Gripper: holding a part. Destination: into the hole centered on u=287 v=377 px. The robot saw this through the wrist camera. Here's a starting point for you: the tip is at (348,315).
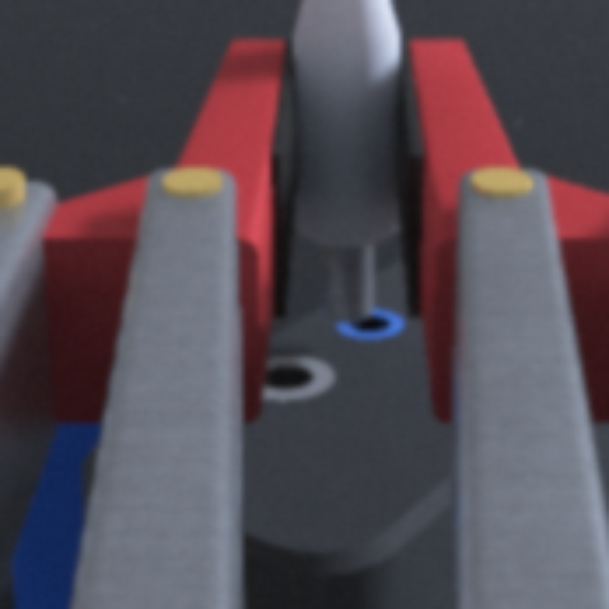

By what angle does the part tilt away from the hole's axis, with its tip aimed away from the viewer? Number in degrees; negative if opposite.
4
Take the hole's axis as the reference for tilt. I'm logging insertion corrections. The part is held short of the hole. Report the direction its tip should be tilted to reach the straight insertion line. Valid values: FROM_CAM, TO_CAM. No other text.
TO_CAM
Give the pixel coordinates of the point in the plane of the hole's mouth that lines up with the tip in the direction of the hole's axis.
(348,343)
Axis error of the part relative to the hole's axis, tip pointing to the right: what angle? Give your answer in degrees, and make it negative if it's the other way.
-1
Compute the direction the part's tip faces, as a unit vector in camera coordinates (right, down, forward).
[0.01, 0.94, 0.33]
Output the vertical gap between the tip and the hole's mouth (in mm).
3
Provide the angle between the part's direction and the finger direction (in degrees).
89
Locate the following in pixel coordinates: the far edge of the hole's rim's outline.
(287,365)
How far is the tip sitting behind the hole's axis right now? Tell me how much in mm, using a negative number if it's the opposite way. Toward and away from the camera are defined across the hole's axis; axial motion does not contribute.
8
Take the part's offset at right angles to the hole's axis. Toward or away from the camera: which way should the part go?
Toward the camera
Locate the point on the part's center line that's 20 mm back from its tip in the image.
(347,148)
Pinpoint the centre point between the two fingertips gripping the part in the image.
(347,109)
